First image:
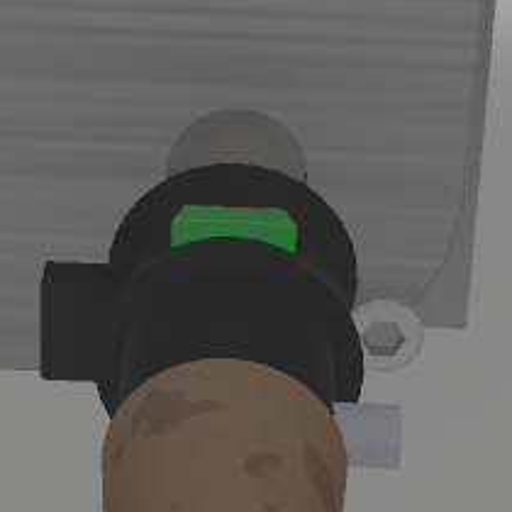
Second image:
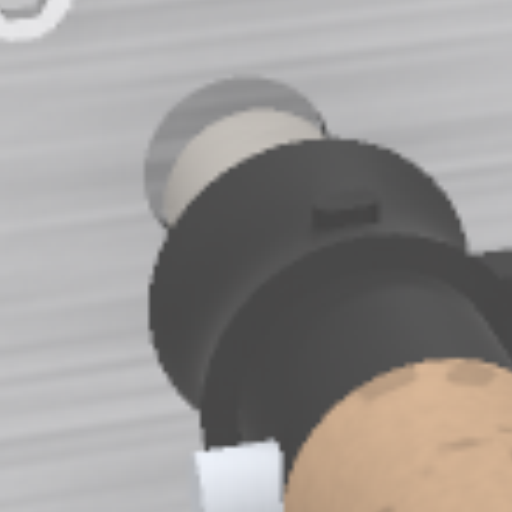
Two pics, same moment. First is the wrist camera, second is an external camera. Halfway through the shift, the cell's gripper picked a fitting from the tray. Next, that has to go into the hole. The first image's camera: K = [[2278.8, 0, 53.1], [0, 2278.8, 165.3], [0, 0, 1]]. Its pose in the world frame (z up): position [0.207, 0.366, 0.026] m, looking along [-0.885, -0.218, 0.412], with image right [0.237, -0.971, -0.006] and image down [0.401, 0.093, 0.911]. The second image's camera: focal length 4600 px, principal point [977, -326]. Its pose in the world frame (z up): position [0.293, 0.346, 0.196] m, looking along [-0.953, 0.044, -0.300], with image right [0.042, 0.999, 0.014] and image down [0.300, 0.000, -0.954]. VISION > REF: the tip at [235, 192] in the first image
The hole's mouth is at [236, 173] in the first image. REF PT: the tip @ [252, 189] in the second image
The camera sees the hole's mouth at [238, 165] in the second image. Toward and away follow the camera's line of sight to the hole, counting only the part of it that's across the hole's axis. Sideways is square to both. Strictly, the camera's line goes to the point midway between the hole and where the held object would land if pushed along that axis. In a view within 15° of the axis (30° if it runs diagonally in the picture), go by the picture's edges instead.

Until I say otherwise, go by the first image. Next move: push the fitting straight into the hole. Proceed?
Yes. It's lined up and straight, so push it straight in.
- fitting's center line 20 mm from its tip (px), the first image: [230, 323]
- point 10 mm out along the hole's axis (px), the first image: [233, 232]
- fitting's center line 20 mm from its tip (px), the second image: [342, 344]
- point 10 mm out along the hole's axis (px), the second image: [280, 238]
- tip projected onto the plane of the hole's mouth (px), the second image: [238, 165]
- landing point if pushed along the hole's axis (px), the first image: [236, 173]
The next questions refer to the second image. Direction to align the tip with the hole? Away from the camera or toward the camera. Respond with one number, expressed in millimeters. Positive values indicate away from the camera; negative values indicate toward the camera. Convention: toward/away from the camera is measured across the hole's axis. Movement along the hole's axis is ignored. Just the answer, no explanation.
0.0
